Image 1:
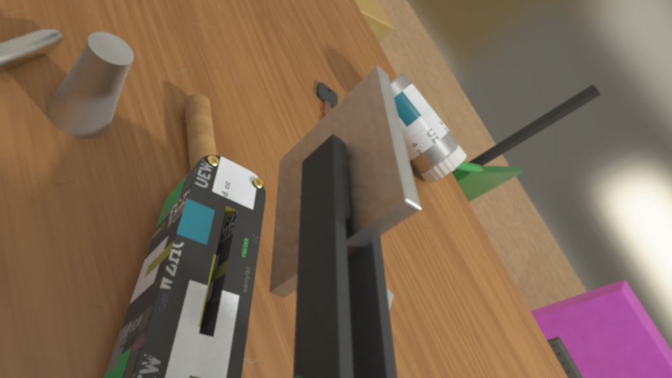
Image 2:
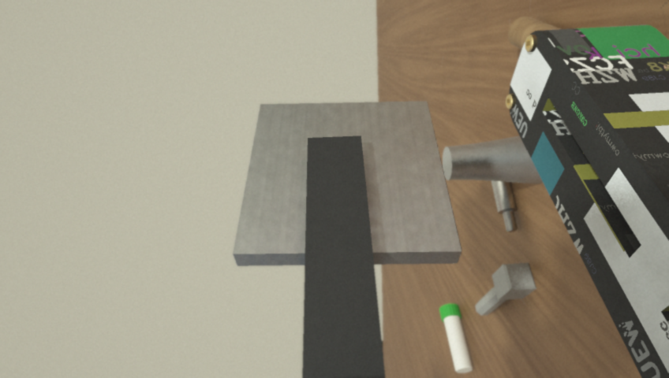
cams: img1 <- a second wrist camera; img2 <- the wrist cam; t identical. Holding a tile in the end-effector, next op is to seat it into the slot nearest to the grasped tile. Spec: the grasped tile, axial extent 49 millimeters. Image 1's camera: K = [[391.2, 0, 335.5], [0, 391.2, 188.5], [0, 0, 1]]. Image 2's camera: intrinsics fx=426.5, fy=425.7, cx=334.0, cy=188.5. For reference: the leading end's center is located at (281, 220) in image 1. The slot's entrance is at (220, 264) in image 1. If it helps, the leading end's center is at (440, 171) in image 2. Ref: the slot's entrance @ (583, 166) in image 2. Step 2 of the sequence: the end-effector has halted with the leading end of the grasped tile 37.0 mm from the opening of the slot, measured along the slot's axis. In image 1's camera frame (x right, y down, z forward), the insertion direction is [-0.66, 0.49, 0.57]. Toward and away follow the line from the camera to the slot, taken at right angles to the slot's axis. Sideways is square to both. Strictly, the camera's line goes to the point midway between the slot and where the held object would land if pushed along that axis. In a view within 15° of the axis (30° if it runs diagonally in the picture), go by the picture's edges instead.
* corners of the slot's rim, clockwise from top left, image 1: (226, 205), (237, 210), (213, 337), (198, 333)
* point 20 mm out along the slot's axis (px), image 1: (249, 242)
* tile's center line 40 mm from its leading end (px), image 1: (370, 145)
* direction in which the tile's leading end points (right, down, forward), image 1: [-0.66, 0.53, 0.54]
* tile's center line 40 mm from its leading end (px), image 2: (283, 173)
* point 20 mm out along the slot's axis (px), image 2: (506, 171)
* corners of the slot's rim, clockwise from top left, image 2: (548, 97), (641, 245), (629, 258), (542, 111)
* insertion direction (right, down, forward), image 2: [1.00, -0.06, 0.01]
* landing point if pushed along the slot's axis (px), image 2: (584, 162)
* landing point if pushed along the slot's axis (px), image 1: (223, 264)

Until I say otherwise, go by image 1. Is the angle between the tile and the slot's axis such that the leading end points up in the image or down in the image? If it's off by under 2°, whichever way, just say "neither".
neither

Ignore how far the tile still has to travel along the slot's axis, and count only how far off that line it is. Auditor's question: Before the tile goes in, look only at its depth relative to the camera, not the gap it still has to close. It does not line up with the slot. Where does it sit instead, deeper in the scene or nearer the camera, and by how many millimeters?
Deeper in the scene, 1 mm

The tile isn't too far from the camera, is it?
Yes, it is.

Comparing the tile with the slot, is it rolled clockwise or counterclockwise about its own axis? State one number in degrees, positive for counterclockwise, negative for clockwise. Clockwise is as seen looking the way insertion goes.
0

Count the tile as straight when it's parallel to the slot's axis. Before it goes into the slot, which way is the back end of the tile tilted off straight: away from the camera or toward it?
The back end is tilted 3° away from the camera.

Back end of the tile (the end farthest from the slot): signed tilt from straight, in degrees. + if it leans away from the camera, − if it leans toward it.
3°

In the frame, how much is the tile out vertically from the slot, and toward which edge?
1 mm, toward the bottom edge

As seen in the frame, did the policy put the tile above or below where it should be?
Below
